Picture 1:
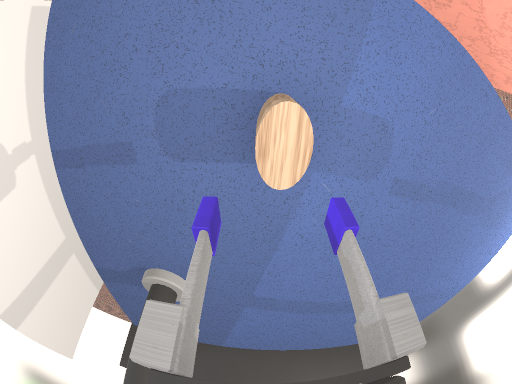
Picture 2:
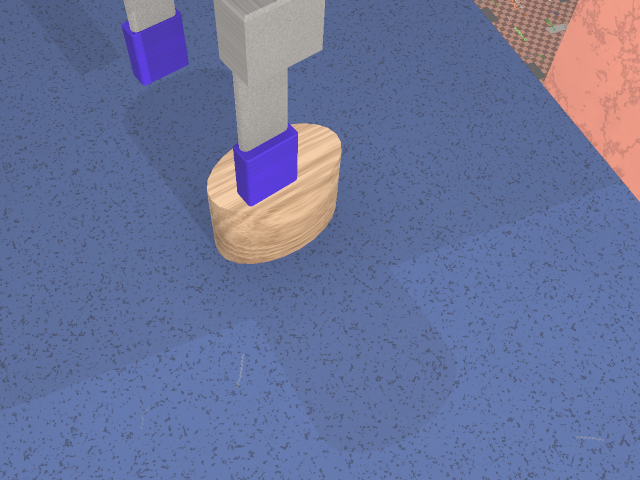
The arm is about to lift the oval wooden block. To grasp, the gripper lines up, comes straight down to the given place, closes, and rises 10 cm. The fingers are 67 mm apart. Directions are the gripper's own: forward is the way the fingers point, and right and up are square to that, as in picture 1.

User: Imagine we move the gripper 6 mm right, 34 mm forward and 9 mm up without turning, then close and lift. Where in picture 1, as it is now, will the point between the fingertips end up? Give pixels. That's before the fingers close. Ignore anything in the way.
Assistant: (280, 172)

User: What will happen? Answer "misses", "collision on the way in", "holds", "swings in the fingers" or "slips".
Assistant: misses

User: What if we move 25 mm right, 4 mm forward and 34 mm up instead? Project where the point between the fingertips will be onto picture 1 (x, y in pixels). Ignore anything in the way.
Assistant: (321, 159)

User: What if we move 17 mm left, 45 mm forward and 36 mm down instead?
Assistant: (250, 210)

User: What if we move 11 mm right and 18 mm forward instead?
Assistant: (288, 194)

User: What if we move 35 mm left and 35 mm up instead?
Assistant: (210, 159)

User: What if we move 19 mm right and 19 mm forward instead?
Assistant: (300, 193)

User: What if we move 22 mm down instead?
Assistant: (272, 236)

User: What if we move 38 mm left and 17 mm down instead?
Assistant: (216, 230)

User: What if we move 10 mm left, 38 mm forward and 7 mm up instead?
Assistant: (258, 171)
